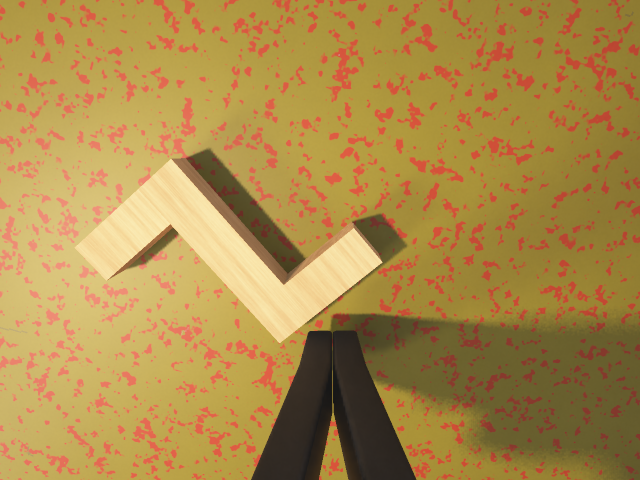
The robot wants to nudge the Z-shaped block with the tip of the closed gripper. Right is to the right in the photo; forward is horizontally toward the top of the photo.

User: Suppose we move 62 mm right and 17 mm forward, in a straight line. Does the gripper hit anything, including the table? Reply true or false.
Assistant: false

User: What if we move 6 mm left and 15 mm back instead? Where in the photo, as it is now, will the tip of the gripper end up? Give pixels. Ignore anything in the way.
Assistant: (315, 393)

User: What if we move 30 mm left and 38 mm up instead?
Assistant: (223, 419)
